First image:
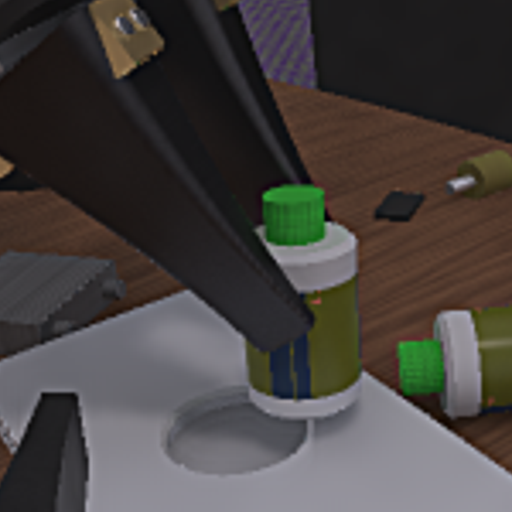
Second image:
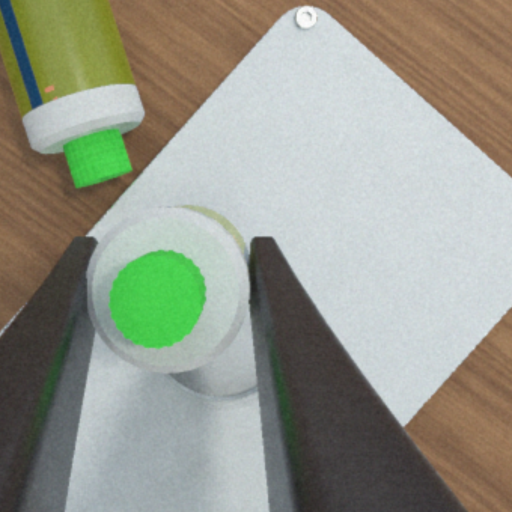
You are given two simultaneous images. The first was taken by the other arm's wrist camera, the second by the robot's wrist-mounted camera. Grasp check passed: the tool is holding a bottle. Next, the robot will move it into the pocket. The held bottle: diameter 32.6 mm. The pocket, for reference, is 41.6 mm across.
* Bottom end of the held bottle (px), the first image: (305, 395)
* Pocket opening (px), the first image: (236, 427)
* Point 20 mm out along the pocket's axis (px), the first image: (227, 369)
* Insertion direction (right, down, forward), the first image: [0.09, 0.82, 0.56]
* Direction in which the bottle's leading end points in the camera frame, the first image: [0.06, 0.87, 0.48]
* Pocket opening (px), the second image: (221, 330)
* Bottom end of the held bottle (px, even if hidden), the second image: (190, 264)
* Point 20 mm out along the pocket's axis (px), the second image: (225, 347)
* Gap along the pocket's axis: 7.1 mm
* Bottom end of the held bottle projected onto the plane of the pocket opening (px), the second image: (190, 261)
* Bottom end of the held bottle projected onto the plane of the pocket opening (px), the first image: (308, 415)
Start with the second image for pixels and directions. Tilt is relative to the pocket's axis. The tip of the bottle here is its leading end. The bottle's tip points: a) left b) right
b
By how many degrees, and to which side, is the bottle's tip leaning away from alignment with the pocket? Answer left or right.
5 degrees, right
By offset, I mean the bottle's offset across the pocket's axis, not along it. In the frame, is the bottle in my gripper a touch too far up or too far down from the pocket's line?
up
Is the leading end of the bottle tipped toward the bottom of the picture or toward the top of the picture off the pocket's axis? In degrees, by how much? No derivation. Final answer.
1° down
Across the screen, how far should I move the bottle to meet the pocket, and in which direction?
8.8 mm to the right
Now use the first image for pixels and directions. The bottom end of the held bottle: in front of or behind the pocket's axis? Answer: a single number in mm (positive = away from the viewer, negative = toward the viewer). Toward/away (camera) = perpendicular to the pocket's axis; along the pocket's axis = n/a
+1.1
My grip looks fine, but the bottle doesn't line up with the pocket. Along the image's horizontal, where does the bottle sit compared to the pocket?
To the right of it.
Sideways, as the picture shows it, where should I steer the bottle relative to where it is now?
Further left
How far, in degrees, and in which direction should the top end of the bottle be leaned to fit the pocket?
2° to the left
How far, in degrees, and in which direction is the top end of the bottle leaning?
2° to the right
